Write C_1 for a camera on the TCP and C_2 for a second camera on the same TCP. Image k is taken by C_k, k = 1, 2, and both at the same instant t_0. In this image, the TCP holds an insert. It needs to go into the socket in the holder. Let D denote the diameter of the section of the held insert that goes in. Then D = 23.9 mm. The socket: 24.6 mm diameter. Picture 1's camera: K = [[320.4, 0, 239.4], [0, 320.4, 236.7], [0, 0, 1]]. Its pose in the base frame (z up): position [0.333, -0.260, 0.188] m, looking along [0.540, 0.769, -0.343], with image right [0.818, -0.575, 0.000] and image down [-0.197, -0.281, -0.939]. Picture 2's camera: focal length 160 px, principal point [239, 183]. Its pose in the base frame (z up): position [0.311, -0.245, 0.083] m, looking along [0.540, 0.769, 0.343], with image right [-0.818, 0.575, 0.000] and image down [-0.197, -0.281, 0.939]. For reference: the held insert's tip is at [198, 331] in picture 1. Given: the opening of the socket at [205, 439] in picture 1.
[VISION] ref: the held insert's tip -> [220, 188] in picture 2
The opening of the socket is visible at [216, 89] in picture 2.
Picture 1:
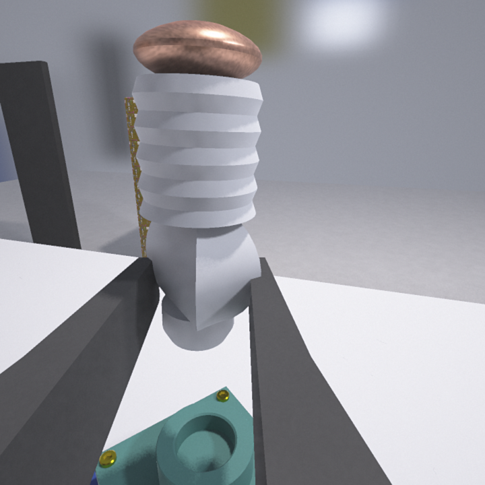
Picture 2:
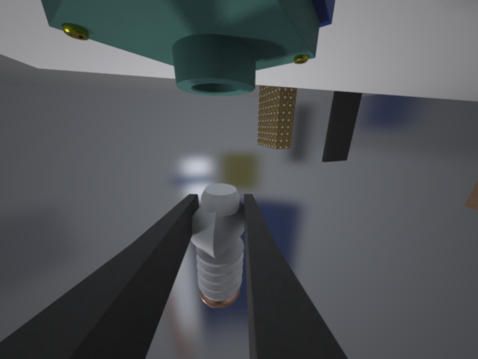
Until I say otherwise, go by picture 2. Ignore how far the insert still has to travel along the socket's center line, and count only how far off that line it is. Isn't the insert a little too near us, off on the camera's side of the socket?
Yes
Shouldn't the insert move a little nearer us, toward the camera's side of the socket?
No
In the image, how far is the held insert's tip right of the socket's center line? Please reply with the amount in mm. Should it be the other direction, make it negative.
-0.3
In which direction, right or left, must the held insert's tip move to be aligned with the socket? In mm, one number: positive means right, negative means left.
0.3
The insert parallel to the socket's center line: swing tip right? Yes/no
no
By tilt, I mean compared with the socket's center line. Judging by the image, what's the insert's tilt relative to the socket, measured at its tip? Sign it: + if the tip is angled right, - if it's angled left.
2.6°
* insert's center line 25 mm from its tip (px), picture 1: [198, 265]
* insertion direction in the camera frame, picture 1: [0.00, 0.94, 0.34]
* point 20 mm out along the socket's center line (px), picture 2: [218, 130]
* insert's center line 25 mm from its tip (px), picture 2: [220, 223]
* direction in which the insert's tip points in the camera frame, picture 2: [0.05, -0.94, -0.34]
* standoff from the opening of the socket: 54.2 mm
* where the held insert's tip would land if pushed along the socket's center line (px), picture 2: [216, 88]
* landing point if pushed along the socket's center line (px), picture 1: [204, 445]
